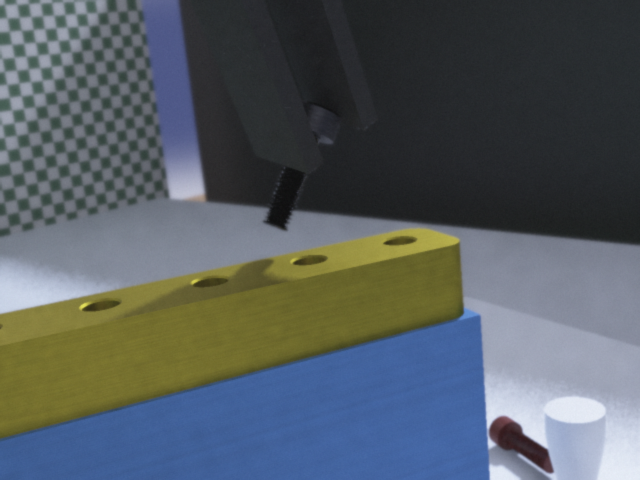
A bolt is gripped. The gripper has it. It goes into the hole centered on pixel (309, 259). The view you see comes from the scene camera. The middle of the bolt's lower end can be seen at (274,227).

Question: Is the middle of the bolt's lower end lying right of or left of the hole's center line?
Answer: Left
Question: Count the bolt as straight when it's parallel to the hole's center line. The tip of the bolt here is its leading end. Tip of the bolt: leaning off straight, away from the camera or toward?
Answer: Toward
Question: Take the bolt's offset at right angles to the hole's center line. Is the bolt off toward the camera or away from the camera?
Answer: away from the camera
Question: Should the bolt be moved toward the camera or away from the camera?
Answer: toward the camera
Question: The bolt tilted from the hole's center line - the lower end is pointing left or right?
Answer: Left
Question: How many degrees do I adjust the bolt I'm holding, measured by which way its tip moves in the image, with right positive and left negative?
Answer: 26°
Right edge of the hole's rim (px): (326,258)
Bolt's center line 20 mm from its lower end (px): (298,161)
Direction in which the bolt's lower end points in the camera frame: [-0.34, 0.94, -0.05]
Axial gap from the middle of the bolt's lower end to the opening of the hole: 8.1 mm
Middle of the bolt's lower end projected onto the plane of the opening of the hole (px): (278,254)
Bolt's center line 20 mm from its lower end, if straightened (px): (266,157)
